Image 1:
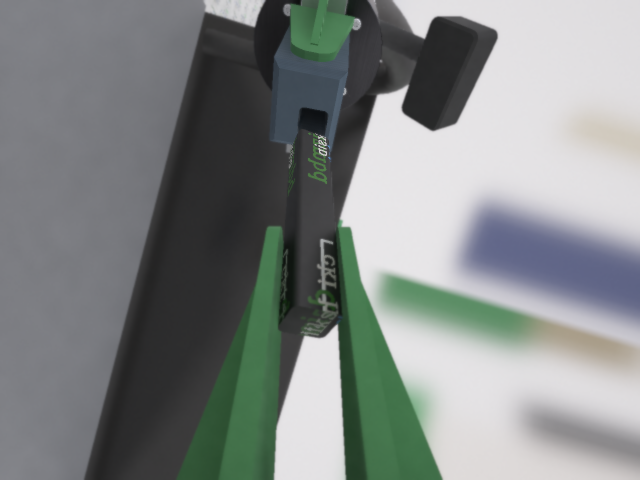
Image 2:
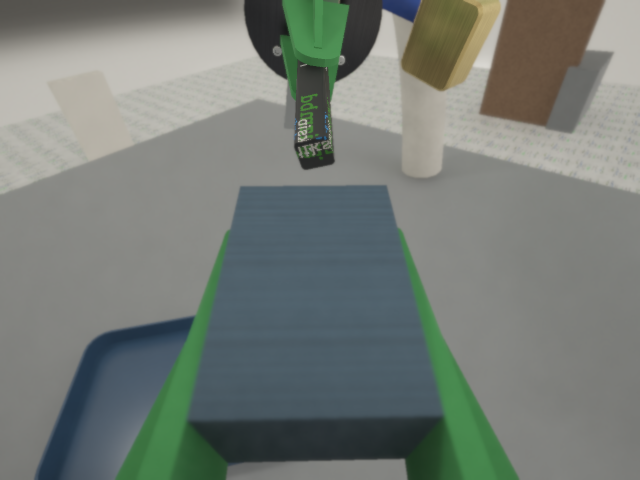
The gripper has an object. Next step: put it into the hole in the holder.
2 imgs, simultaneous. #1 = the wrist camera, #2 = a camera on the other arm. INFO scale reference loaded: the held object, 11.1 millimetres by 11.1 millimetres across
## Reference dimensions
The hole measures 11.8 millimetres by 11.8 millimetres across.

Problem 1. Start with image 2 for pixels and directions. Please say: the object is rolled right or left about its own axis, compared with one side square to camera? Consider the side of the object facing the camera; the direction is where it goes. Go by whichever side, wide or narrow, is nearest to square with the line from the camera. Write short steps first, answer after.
Across its tip, its midline runs from [297, 157] to [332, 150]
Square to the camera, that would run from [297, 154] to [332, 153]
So it's rolled about 14° left
=> Left

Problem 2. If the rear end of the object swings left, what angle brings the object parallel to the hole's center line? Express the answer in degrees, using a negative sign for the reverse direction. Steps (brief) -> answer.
Tip at [314, 154]
50 mm back along its center line: [313, 75]
If it were straight, that would be at [313, 87]
The difference has a component of 0.5 px left
At about 2.45 px/mm, that's 0.5 / 2.45 = 0.2 mm
Its rear end leans asin(0.2 / 50) = 0° that way
=> 0

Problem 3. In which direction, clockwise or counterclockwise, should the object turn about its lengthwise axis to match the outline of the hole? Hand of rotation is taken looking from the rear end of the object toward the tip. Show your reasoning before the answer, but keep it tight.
Across its tip, its midline runs from [297, 157] to [332, 150]
Matched to the hole, that would run from [297, 154] to [332, 153]
So it's rolled about 14° clockwise
=> Counterclockwise

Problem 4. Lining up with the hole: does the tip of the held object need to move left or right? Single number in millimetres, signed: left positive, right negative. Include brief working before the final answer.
Tip at [314, 154], hole at [298, 210]
Gap along the axis ≈ 25.7 mm
Pushed straight in, it lands at [315, 209]
Its miss has a component of 17.2 px right
Scale that way ≈ 3.86 px/mm
Offset = 17.2 / 3.86 = 4.5 mm
=> +4.5

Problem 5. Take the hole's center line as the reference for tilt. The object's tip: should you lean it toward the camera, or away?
toward

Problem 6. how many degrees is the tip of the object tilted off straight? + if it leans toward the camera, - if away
-6°

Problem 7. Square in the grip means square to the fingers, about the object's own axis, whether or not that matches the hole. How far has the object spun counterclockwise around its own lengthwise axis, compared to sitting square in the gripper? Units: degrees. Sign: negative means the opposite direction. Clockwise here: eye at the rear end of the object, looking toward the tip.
-22
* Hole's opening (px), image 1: [312, 123]
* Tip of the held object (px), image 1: [309, 147]
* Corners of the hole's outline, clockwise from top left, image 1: [299, 106], [329, 112], [324, 138], [296, 133]
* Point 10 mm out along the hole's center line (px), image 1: [310, 135]
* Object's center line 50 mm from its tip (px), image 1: [309, 259]
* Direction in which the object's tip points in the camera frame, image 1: [-0.02, -0.73, 0.68]
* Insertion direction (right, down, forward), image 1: [0.07, -0.72, 0.69]
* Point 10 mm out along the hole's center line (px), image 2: [299, 186]
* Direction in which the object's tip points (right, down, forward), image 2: [0.02, 0.79, -0.61]
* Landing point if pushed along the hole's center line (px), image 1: [315, 112]
